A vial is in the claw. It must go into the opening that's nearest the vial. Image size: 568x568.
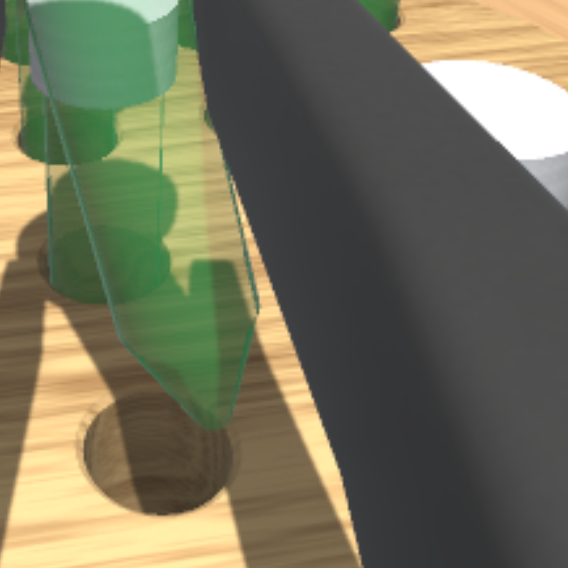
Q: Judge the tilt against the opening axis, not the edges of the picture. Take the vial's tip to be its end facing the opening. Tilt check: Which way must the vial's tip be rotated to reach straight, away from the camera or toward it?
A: The tip must be rotated 7° away from the camera.

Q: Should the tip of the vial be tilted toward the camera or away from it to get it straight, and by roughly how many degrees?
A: Away from the camera, 7°

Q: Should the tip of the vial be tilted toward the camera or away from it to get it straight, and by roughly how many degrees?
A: Away from the camera, 7°

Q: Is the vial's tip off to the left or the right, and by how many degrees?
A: The right, 15°

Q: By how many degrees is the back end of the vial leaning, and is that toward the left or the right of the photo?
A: 15°, toward the left.

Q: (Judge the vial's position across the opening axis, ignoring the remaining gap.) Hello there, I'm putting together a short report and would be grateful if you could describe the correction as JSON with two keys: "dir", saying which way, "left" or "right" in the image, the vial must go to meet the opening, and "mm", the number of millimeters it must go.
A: {"dir": "left", "mm": 6}

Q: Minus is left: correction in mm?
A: -6 mm

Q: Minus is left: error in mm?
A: 6 mm
